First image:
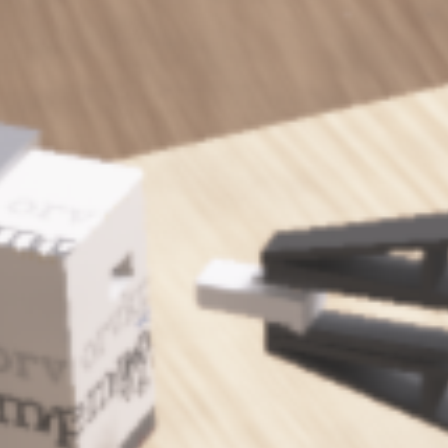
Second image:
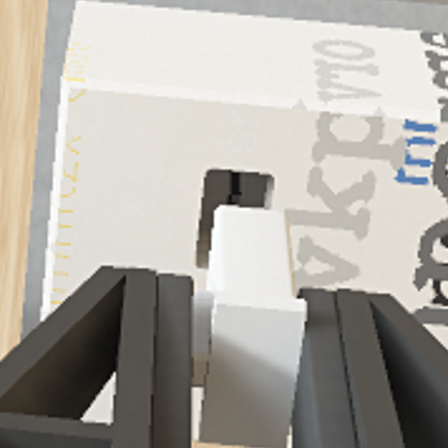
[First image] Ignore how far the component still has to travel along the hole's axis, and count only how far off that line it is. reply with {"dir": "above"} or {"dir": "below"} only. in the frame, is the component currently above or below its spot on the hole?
{"dir": "above"}

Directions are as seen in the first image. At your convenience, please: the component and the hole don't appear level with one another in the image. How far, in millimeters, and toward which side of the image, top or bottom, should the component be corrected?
Toward the bottom, 1 mm

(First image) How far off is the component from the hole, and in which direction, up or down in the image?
1 mm up

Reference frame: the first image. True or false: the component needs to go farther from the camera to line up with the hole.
False

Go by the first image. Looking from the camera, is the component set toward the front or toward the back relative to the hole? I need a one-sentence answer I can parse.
It is set toward the back.
